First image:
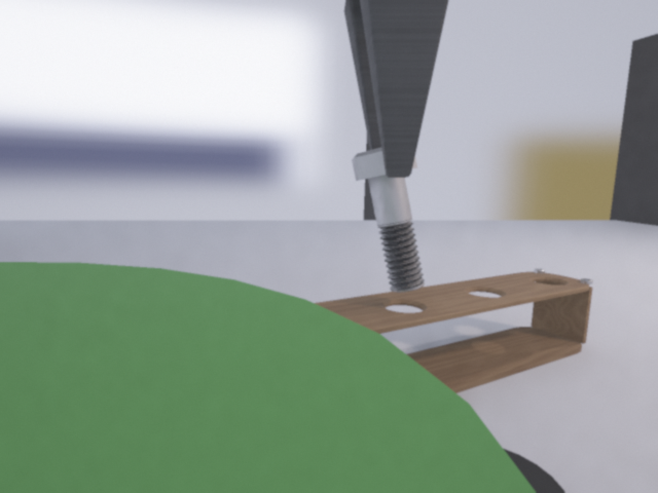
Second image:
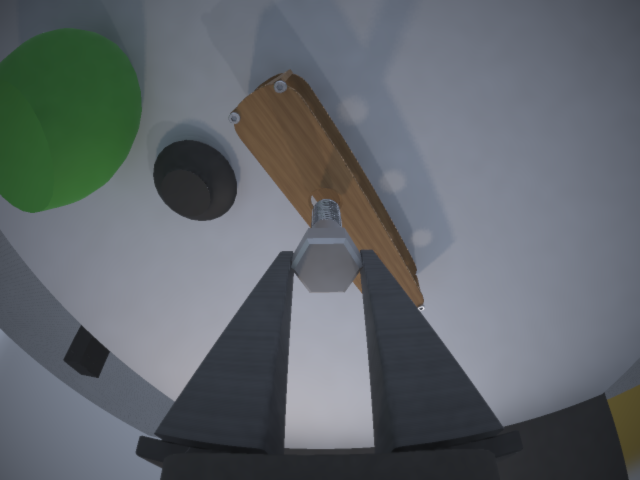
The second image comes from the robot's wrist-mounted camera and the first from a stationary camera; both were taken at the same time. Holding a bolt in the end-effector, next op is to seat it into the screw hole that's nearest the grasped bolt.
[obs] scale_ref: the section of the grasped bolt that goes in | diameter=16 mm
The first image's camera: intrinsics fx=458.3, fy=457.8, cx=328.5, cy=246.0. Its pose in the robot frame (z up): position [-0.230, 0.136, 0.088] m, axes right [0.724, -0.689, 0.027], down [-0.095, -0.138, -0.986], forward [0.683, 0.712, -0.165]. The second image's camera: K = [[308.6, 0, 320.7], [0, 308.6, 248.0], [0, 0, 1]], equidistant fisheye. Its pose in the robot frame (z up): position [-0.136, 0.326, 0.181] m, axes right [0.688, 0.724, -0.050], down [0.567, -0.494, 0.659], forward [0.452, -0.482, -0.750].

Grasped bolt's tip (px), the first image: (407, 287)
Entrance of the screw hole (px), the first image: (404, 305)
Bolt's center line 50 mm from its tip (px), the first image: (385, 176)
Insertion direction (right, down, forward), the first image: [-0.03, 0.99, 0.17]
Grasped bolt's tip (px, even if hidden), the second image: (326, 211)
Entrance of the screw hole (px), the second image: (325, 201)
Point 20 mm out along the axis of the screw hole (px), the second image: (323, 222)
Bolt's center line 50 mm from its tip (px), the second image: (326, 254)
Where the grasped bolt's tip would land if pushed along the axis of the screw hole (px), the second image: (326, 203)
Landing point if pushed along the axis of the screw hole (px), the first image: (406, 305)
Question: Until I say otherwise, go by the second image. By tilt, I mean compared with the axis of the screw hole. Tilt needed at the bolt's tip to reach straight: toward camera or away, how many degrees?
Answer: Toward, 13.6°
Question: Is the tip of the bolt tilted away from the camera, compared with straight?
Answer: Yes
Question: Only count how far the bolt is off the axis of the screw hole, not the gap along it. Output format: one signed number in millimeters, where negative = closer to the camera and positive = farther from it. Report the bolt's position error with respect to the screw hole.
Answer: 1.3
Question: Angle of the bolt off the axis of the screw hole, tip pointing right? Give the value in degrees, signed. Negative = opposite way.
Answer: -1.5
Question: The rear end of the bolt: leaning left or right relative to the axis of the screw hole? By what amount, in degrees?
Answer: Right, 1.5 degrees
